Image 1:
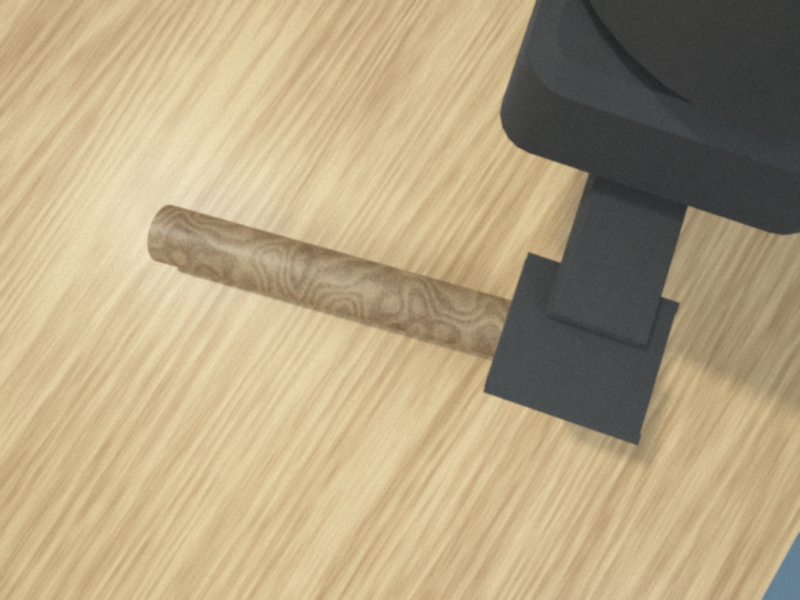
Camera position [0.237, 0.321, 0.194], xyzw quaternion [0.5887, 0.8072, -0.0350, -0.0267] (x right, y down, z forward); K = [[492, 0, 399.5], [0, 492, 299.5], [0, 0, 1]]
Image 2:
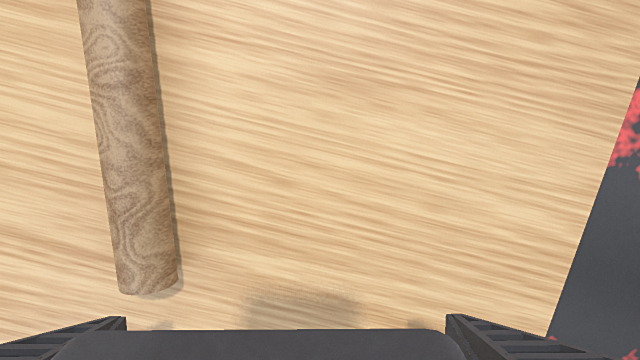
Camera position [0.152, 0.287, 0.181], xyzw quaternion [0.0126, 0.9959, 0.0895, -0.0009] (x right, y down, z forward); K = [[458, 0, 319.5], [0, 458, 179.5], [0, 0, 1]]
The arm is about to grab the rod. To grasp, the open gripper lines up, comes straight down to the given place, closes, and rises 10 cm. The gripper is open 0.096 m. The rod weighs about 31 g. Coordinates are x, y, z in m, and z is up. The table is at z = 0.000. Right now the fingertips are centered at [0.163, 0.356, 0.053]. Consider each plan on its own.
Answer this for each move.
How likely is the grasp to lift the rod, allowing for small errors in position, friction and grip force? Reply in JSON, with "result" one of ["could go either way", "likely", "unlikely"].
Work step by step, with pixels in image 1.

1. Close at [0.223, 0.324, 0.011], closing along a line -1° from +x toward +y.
Open fingertips: [375, 432] and [458, 190]
Their height above the table: 0.011 m
Way in: clear.
The fingers overlap it by 0.011 m from their tips.
Width at the pads: 0.022 m
Once gripped, the pads press on it head-on.
Weight: about 31 g
Center of mass: [334, 281], 0.033 m horizontally from the middle of where it's gripped
The pads can hold that.
Answer: {"result": "likely"}

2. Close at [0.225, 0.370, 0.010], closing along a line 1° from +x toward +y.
Open fingertips: [497, 480] and [567, 232]
Their height above the table: 0.010 m
Way in: clear.
Between the pads: nothing. They close 0.008 m to the side of it.
Answer: {"result": "unlikely"}

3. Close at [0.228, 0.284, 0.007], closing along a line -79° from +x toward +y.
Open fingertips: [189, 276] and [438, 307]
Their height above the table: 0.007 m
Way in: a finger hits the rod at [442, 308].
Answer: {"result": "unlikely"}
